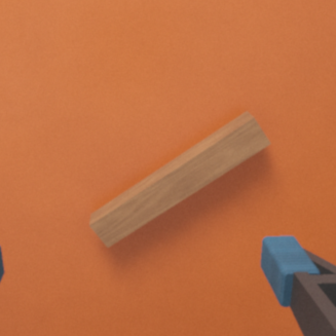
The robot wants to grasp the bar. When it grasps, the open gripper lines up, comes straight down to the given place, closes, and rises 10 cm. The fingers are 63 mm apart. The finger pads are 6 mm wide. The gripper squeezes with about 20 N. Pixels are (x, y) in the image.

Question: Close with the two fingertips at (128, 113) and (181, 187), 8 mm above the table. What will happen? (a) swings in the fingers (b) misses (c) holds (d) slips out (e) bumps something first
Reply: e
